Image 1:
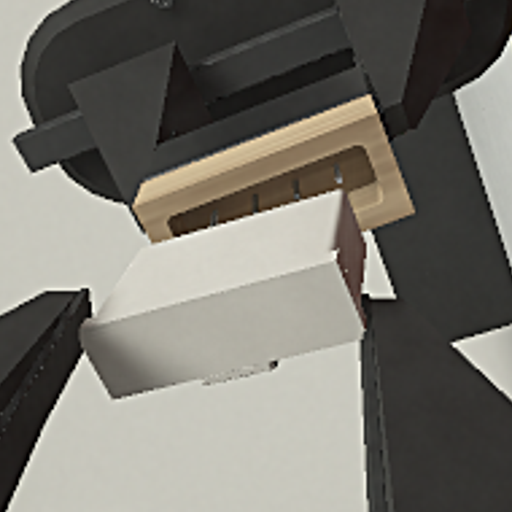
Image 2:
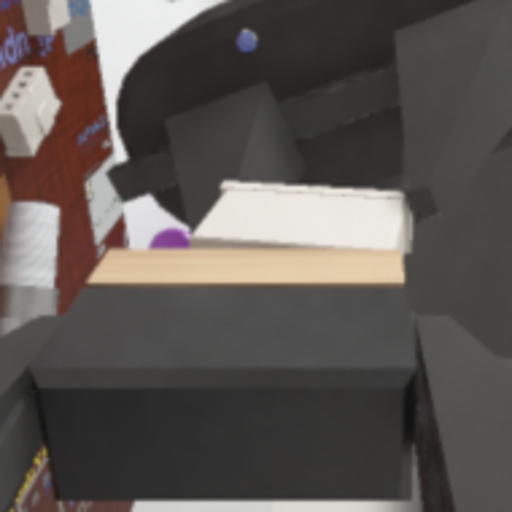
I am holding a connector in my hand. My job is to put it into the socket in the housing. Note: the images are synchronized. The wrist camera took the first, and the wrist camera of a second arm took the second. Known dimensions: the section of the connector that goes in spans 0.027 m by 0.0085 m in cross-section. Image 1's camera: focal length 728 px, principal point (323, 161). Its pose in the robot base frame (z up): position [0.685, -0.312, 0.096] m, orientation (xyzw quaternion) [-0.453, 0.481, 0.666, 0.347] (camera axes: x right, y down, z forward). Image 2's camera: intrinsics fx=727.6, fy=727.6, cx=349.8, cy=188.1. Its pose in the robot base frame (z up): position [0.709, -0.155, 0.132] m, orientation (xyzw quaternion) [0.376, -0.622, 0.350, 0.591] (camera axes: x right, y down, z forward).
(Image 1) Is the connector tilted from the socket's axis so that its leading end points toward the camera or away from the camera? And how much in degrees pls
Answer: toward, 2 degrees
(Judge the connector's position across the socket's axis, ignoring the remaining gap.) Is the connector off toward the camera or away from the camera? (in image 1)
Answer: away from the camera
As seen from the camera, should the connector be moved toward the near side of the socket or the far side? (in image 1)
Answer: near
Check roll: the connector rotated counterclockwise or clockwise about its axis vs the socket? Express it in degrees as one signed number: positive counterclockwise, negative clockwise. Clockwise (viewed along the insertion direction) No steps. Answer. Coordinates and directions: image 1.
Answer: -1
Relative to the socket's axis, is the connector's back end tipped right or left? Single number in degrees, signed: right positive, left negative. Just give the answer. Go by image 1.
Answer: -10
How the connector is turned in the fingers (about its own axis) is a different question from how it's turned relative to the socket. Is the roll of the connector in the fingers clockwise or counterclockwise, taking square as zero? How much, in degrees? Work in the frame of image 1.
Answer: counterclockwise, 21 degrees
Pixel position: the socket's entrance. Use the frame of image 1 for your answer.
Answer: (276, 210)
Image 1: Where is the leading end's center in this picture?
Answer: (251, 248)
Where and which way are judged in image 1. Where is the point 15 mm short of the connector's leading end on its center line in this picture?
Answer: (221, 322)
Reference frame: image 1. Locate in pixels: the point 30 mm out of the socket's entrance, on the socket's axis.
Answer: (277, 352)
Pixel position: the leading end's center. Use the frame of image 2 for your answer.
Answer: (290, 272)
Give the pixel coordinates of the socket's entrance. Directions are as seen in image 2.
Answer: (258, 305)
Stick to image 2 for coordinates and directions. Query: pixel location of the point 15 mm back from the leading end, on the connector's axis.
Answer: (314, 220)
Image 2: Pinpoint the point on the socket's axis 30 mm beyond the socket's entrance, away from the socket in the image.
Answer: (280, 206)
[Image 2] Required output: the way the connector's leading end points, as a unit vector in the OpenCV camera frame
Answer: [-0.17, 0.41, -0.90]
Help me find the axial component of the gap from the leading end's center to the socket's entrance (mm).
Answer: 8.1 mm
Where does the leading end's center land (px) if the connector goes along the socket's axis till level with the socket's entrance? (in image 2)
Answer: (284, 305)
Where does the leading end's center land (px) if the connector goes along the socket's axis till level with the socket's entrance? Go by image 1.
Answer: (253, 218)
